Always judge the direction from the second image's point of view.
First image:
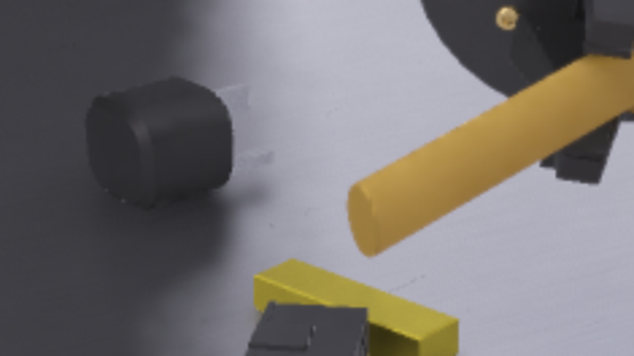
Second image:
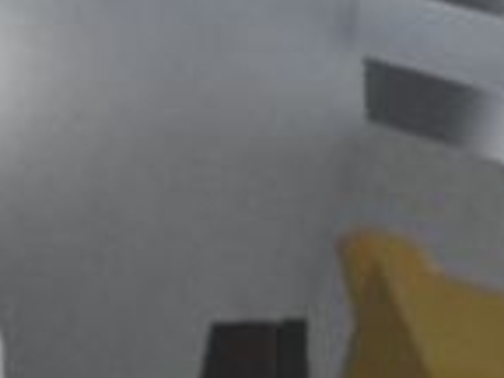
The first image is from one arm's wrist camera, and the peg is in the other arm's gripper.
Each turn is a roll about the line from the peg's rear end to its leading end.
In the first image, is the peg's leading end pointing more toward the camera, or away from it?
toward

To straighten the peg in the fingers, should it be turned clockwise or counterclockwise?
counterclockwise
